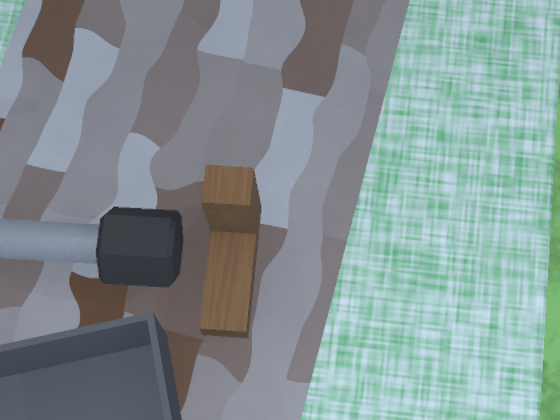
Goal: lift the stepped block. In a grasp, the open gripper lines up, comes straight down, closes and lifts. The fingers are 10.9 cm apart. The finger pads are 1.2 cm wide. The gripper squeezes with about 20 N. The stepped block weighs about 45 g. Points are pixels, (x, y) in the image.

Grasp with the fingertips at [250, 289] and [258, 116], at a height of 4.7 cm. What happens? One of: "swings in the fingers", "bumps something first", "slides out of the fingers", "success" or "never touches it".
success
